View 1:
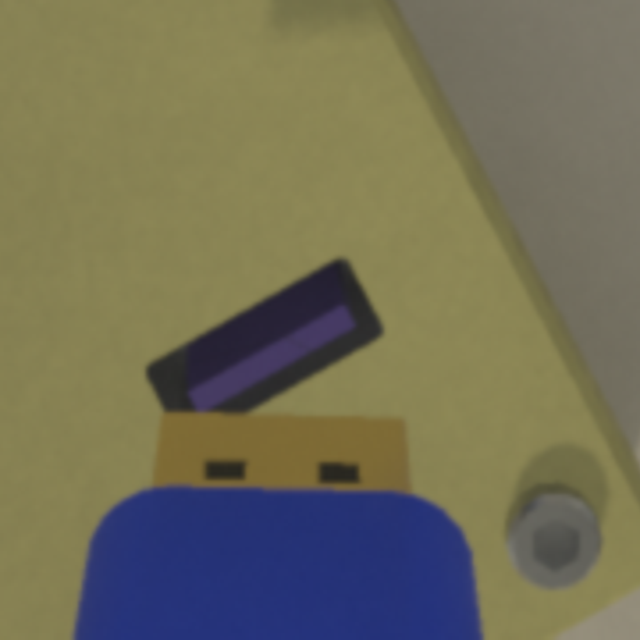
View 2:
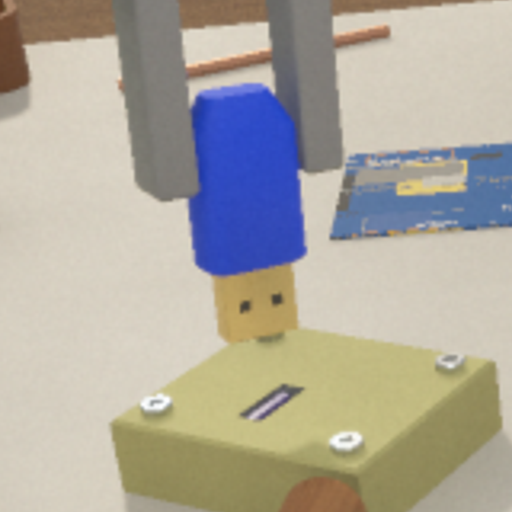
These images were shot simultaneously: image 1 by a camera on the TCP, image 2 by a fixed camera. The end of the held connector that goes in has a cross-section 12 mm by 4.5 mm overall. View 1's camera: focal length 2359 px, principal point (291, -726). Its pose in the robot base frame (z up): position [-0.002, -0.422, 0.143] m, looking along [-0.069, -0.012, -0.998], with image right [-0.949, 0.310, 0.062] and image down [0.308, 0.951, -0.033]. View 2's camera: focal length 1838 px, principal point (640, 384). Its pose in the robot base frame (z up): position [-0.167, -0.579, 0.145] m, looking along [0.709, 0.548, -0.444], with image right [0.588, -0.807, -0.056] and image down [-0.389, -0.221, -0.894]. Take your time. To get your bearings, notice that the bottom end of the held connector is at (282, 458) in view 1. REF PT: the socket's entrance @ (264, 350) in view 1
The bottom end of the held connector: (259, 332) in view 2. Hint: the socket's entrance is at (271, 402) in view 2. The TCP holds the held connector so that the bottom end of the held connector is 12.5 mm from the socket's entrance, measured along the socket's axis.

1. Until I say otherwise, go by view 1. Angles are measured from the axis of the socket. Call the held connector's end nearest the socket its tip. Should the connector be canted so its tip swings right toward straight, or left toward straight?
Left
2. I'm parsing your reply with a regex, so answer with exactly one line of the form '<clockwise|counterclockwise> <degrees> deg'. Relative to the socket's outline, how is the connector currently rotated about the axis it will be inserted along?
clockwise 29 deg
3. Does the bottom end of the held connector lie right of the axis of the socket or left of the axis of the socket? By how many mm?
0.2 mm right
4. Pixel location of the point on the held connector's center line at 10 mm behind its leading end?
(280, 571)
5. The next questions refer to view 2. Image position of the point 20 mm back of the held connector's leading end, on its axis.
(246, 212)
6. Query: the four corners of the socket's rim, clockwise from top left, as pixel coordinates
(235, 416), (282, 383), (306, 388), (260, 421)
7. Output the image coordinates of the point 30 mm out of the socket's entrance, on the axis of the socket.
(243, 229)
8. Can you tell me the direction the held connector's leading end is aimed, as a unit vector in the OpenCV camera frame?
[0.02, 0.92, 0.38]
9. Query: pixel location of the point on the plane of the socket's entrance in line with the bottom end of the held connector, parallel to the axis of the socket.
(270, 402)
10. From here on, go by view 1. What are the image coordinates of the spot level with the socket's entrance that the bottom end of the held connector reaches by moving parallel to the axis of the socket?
(269, 350)
